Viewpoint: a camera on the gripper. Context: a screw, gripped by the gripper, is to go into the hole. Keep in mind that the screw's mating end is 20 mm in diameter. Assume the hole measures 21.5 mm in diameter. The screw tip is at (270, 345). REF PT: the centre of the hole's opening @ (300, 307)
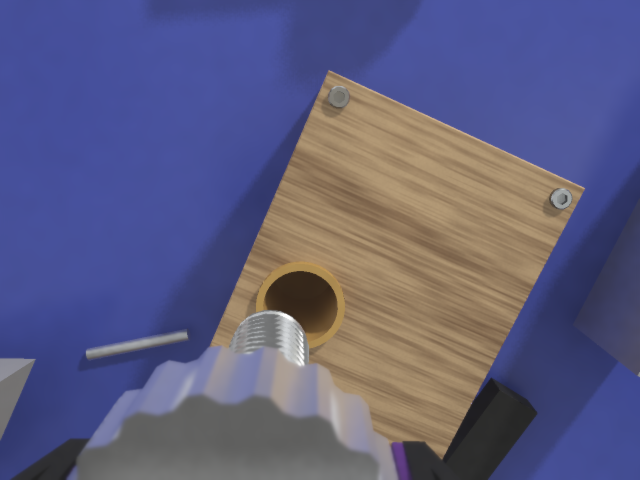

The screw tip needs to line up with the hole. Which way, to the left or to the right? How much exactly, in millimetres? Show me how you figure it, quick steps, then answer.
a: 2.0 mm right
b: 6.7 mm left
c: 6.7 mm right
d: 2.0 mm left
Tip at (270, 345), hole at (300, 307)
Gap along the axis ≈ 20.4 mm
Pushed straight in, it lands at (275, 319)
Its miss has a component of 23.3 px to the left
Scale that way ≈ 3.47 px/mm
Offset = 23.3 / 3.47 = 6.7 mm
So: c
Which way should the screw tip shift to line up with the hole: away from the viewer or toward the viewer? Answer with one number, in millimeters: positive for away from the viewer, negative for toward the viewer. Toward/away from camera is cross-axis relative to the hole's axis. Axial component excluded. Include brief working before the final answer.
Tip at (270, 345), hole at (300, 307)
Gap along the axis ≈ 20.4 mm
Pushed straight in, it lands at (275, 319)
Its miss has a component of 15.7 px away from the viewer
Scale that way ≈ 3.31 px/mm
Offset = 15.7 / 3.31 = 4.7 mm
So: -4.7
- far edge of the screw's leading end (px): (266, 378)
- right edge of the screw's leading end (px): (305, 349)
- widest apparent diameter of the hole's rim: 75 px
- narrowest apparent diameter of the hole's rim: 71 px
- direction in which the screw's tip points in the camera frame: [-0.01, -0.19, 0.98]
